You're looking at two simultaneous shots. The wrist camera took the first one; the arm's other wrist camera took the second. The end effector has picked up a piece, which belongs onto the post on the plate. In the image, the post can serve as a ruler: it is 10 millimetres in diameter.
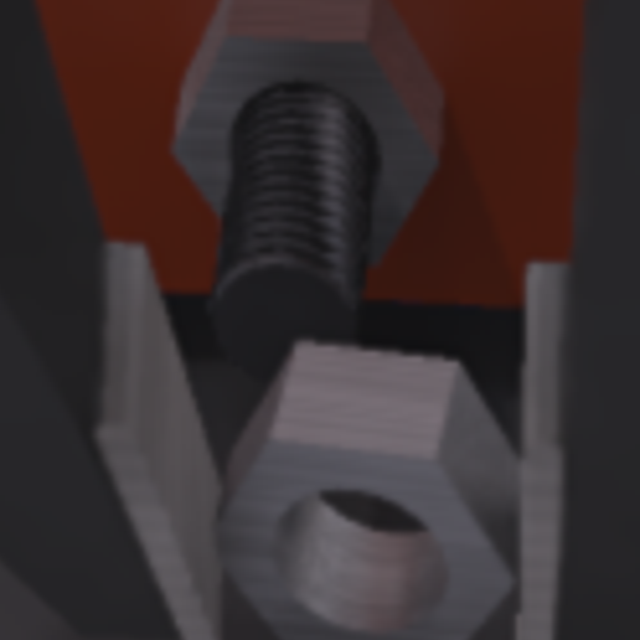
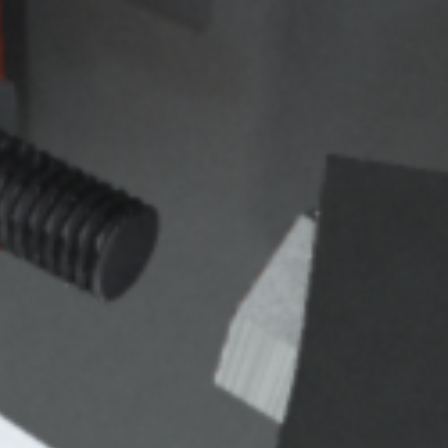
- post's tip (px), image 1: [284, 327]
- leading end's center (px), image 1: [384, 464]
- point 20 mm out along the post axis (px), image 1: [258, 543]
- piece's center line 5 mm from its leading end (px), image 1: [370, 521]
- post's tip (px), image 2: [130, 255]
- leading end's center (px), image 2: [273, 286]
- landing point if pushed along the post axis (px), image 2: [119, 208]
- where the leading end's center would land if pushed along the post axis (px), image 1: [397, 304]

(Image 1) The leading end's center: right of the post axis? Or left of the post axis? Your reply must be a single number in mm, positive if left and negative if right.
-7.0

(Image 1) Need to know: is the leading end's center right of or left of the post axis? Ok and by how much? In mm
right, 7.0 mm

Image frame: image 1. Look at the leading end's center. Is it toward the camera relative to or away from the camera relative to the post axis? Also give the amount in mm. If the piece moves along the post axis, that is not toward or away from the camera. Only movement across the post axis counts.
toward, 3.1 mm

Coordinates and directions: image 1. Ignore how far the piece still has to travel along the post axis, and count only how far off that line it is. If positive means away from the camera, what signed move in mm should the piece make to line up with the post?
+3.1 mm

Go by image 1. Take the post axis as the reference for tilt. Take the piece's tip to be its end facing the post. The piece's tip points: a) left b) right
b

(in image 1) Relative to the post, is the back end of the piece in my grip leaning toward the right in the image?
No

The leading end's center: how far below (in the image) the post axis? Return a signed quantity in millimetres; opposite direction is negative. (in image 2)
-3.1

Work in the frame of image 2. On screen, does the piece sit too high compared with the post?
Yes
